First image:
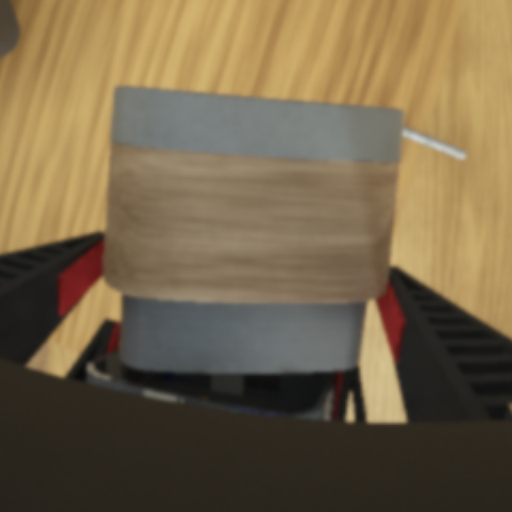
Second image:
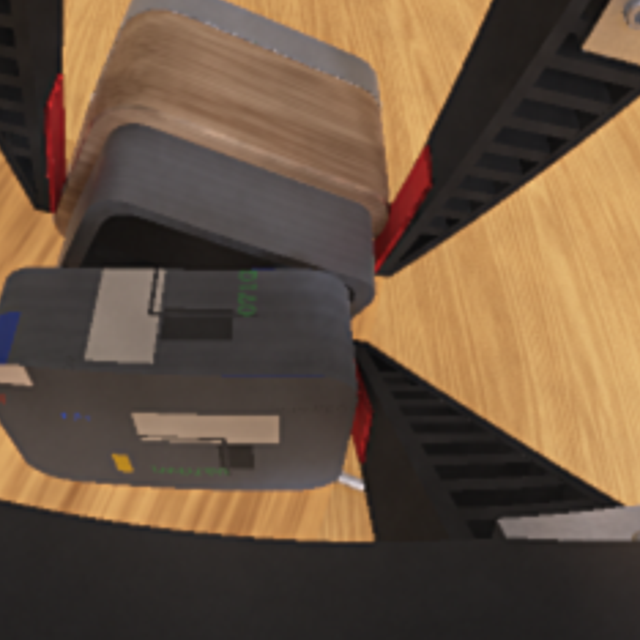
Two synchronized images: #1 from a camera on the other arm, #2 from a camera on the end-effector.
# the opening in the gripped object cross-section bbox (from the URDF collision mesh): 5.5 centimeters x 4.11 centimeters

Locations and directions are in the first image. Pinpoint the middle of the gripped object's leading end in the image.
(220, 367)
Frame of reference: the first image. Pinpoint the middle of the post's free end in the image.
(234, 336)
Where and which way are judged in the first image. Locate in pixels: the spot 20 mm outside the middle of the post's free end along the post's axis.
(229, 403)
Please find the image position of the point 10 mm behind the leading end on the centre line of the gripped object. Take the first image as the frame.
(218, 401)
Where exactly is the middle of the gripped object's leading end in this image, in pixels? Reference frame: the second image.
(180, 345)
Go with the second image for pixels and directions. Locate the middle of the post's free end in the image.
(204, 300)
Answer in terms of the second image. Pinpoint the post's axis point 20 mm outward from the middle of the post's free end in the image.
(191, 396)
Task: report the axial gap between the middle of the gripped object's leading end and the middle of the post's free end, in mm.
9.9 mm
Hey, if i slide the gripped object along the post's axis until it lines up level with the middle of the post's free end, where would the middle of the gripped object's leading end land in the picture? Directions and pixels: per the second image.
(187, 300)
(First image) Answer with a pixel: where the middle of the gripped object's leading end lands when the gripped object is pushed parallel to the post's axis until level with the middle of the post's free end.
(222, 333)
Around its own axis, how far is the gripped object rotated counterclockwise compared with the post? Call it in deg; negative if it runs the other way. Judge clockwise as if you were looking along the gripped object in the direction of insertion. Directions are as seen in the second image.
27.1
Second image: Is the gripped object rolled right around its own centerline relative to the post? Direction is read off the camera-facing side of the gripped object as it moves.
No
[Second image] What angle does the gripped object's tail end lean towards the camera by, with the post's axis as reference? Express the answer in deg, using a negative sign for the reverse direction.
5.1
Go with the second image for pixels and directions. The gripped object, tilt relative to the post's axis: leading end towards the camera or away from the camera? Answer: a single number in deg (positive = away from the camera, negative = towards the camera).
5.1
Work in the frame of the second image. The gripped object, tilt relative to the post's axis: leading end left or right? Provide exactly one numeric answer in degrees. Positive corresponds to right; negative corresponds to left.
-2.2
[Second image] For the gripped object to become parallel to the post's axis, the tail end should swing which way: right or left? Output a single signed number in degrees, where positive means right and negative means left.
-2.2
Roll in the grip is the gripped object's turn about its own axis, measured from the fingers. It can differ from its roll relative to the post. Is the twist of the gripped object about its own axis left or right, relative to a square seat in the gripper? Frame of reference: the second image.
Left
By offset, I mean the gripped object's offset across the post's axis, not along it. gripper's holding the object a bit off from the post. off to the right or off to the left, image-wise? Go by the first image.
to the left
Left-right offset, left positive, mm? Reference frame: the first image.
3.1 mm
